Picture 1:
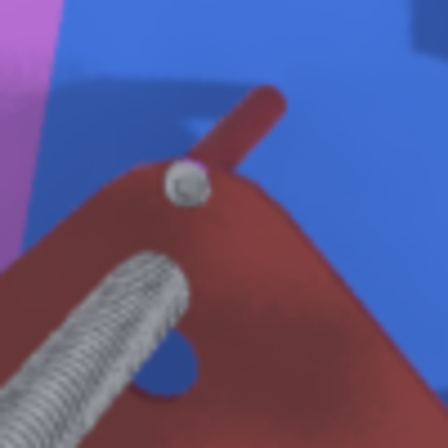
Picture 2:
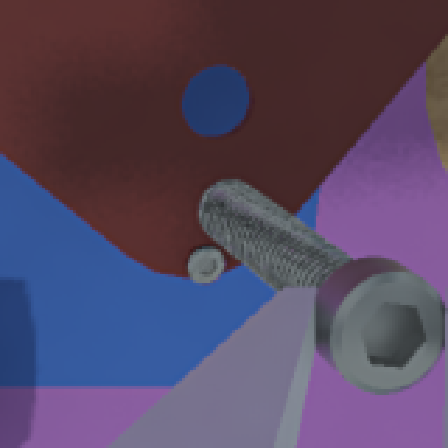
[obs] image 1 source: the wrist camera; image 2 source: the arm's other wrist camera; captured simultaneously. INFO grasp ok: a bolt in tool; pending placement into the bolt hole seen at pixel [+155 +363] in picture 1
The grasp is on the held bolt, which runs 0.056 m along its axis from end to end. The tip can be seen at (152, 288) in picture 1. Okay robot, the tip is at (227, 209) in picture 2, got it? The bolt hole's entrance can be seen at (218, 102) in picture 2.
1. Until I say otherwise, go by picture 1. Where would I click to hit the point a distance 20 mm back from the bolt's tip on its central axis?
(86, 362)

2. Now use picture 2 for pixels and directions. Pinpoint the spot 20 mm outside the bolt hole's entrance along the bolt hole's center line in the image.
(266, 130)

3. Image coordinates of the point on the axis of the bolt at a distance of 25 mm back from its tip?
(291, 258)

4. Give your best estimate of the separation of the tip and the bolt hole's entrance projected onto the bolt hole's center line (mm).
8.2

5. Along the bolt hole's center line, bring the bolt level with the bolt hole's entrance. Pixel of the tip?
(209, 195)

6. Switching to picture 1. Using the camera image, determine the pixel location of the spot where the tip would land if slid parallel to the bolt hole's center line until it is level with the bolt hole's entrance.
(175, 261)

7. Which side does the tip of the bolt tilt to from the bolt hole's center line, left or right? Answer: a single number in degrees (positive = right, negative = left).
0

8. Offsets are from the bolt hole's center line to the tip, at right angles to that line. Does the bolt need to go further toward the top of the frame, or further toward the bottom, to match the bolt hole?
Further toward the bottom

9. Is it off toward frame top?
Yes

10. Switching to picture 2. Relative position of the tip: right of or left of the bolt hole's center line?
left

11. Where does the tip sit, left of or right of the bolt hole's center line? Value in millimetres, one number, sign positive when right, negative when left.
-1.5
